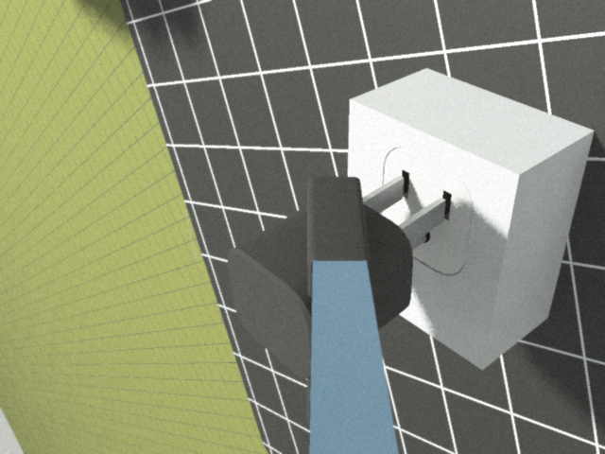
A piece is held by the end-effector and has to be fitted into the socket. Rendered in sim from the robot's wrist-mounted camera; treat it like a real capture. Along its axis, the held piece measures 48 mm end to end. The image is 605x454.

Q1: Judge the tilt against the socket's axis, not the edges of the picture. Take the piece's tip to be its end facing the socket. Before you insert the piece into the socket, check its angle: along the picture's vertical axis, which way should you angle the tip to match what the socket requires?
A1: Down
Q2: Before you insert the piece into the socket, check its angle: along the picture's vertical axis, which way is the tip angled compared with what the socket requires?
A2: Up
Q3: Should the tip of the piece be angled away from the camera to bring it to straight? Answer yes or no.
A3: yes
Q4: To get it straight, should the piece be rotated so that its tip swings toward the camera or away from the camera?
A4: Away from the camera
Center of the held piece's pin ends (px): (421, 214)
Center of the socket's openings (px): (423, 212)
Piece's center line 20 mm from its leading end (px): (362, 253)
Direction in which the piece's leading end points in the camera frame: [0.75, -0.45, 0.49]
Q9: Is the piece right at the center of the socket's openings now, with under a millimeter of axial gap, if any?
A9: Yes
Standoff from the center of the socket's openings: 0.7 mm
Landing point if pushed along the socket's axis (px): (423, 213)
